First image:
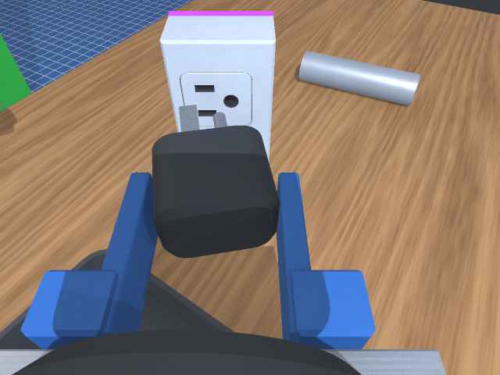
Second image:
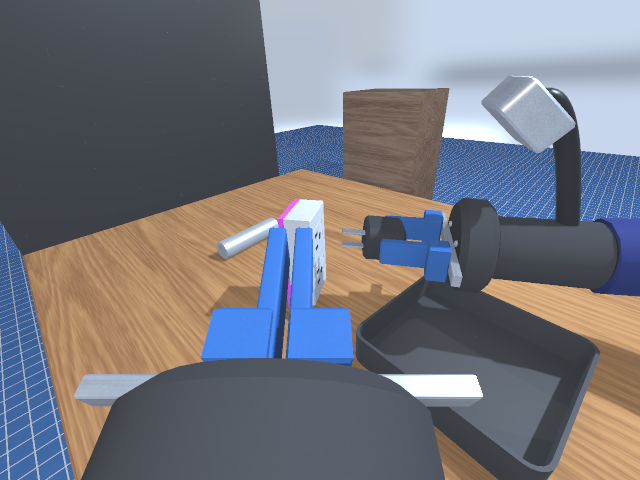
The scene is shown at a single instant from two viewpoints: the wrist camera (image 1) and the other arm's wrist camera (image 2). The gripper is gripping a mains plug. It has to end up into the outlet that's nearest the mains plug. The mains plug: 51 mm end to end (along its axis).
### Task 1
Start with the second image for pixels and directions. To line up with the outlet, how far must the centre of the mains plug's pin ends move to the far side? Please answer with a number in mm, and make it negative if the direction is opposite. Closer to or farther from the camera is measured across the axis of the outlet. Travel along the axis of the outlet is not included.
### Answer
7.0
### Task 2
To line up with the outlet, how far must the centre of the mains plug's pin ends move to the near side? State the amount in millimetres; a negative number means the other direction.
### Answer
-7.0
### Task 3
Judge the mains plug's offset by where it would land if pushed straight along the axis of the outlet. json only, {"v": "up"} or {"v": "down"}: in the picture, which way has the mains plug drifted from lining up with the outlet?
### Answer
{"v": "up"}
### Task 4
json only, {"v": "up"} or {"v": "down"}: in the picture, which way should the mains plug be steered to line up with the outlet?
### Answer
{"v": "down"}
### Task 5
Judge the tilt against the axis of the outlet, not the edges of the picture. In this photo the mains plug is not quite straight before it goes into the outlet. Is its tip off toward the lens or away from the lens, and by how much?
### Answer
Toward the lens, 12°
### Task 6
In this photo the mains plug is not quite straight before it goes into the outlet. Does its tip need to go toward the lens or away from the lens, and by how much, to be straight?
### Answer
Away from the lens, 12°
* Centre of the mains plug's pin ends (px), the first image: (203, 117)
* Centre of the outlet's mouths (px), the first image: (217, 101)
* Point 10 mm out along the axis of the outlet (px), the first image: (216, 115)
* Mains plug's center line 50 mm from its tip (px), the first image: (220, 232)
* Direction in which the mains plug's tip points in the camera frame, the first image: [-0.18, -0.80, 0.58]
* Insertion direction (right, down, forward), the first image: [0.00, -0.75, 0.67]
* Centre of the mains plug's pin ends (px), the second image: (342, 234)
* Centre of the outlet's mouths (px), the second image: (318, 238)
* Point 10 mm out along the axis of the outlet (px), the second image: (328, 239)
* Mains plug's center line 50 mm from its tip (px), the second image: (400, 239)
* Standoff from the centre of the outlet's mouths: 22.8 mm
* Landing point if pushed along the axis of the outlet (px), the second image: (316, 232)
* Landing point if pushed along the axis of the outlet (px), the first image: (208, 84)
